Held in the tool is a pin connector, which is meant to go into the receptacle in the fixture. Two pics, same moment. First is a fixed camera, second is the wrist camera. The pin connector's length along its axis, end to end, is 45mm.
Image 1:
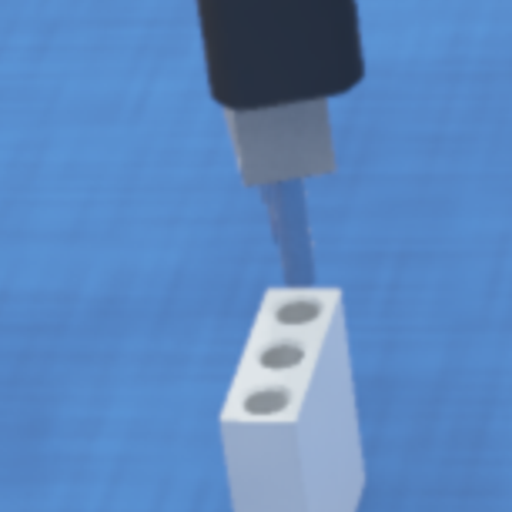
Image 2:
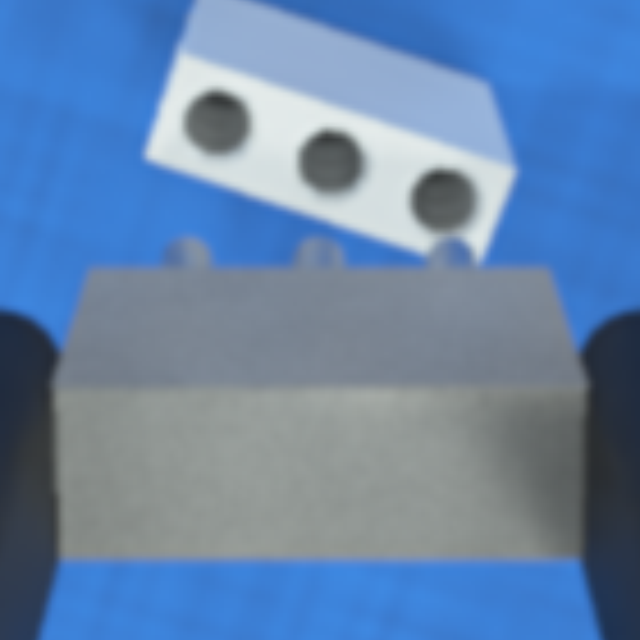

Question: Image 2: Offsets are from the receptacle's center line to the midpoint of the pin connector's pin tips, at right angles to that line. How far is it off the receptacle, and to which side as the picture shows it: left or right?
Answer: 1.2 mm to the left
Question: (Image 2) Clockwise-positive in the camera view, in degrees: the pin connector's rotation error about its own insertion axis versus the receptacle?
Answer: -20°
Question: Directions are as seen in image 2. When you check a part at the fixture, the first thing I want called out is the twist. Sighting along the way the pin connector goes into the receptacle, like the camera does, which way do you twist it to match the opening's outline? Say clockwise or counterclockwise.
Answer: clockwise
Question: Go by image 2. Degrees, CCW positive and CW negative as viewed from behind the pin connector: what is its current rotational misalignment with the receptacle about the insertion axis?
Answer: 20°
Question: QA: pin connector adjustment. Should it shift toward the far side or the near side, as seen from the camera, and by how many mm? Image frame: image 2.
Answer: Near side, 3.3 mm
